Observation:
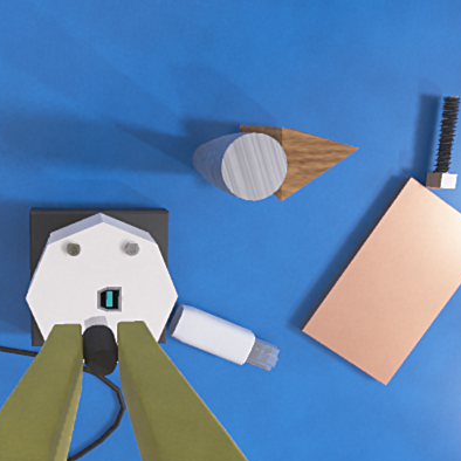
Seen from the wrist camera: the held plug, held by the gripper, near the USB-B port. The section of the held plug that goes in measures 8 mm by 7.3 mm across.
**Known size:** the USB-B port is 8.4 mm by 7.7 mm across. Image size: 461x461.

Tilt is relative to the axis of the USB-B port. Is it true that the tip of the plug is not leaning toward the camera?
No
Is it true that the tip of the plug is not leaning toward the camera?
No
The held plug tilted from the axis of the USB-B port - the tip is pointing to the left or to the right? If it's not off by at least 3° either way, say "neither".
neither
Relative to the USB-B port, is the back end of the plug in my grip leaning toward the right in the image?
Yes
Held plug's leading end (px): (95, 327)
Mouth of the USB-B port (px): (109, 299)
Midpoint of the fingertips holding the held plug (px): (99, 343)
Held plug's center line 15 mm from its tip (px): (98, 343)
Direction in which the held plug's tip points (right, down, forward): [-0.14, -0.20, 0.97]
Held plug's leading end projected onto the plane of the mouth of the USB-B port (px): (92, 299)
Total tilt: 3°
